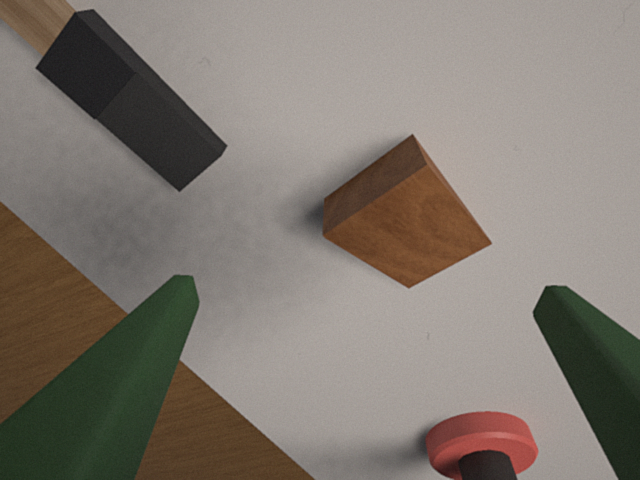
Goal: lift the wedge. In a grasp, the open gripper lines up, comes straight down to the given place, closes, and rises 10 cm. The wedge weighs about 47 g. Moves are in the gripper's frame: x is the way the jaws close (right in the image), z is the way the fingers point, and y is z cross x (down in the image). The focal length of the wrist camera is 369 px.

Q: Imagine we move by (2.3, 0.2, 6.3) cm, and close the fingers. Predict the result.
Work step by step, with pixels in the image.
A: Open fingertips: (304, 182) and (525, 187)
Their height above the table: 3.7 cm
Way in: clear.
Between the pads: nothing. They close 0.4 cm short of it.
Answer: The fingers miss it, and close on air.

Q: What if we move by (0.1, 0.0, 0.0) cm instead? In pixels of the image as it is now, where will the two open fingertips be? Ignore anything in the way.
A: (199, 289) and (541, 299)

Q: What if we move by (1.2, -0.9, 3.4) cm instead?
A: (262, 193) and (539, 199)

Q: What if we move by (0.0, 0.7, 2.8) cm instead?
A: (226, 245) and (491, 252)
